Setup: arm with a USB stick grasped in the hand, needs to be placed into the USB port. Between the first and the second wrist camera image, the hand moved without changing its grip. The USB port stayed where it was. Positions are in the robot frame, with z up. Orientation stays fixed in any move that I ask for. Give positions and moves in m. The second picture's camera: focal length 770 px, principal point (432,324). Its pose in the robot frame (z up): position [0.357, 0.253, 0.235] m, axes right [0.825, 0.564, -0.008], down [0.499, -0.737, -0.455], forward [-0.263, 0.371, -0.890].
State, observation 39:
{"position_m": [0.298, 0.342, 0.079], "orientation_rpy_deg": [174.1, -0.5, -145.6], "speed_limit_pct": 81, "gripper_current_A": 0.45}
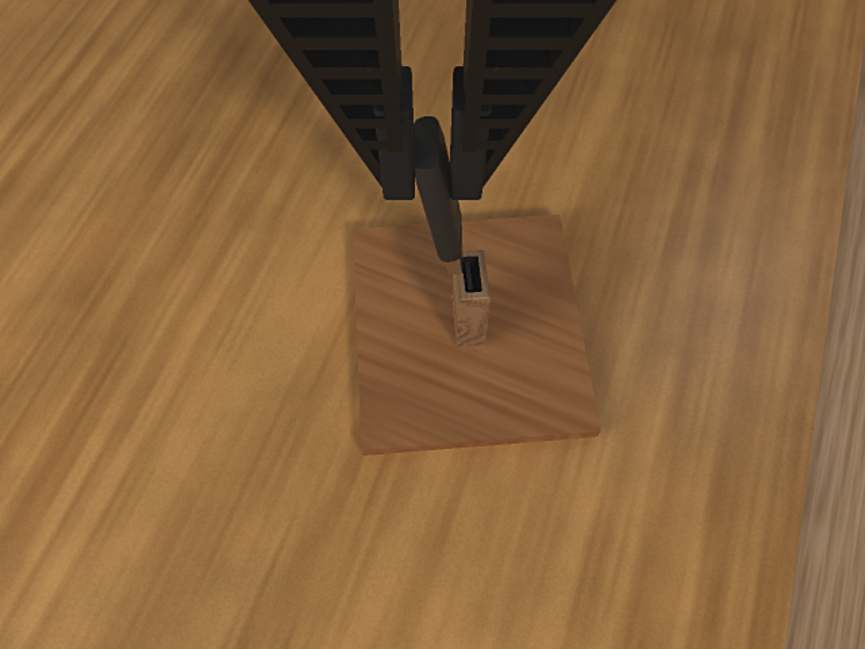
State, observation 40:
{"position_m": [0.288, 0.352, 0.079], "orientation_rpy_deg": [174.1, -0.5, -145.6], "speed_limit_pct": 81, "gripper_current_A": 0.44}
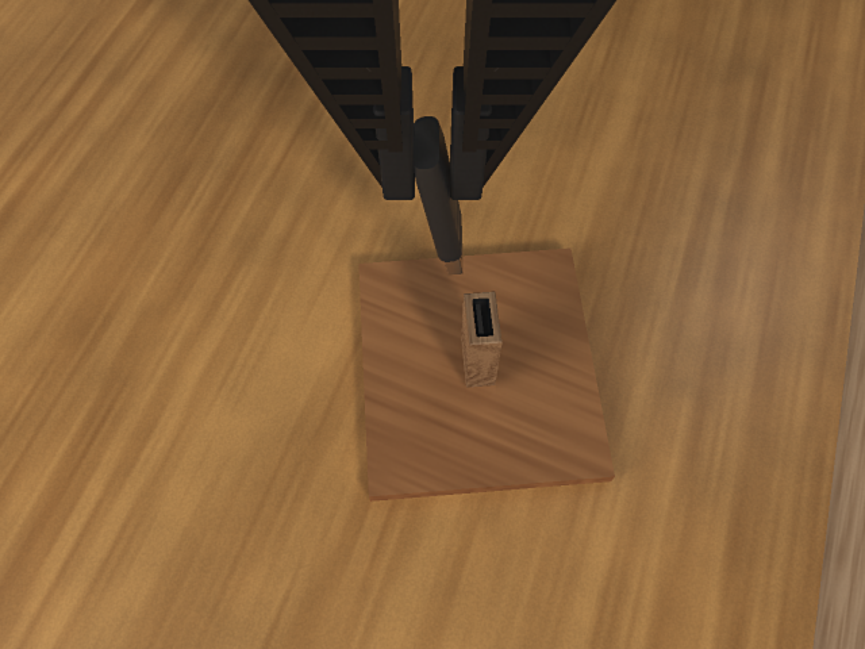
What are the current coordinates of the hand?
[0.288, 0.352, 0.079]
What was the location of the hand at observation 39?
[0.298, 0.342, 0.079]
